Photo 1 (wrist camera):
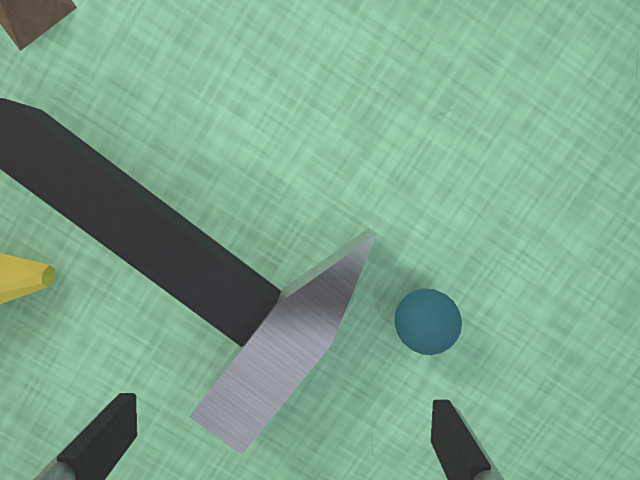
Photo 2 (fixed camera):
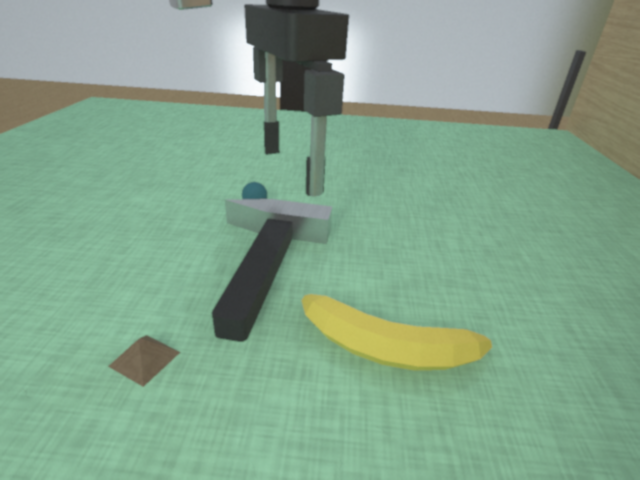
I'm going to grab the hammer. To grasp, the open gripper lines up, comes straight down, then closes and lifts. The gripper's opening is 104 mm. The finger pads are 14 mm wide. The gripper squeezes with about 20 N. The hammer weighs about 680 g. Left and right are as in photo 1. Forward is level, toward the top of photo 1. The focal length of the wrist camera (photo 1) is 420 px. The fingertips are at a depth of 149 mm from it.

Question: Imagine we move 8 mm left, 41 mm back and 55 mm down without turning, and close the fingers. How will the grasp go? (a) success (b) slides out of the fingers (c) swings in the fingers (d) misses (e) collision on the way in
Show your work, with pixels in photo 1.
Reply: Open fingertips: (172, 434) and (382, 438)
Their height above the table: 12 mm
Way in: clear.
The fingers overlap it by 17 mm from their tips.
They meet a corner or a slope.
That's too steep for friction to hold.
Answer: b

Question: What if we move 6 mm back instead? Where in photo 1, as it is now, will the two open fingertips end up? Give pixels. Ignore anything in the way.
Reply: (138, 432) and (430, 437)

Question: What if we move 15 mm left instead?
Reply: (95, 415) and (389, 421)
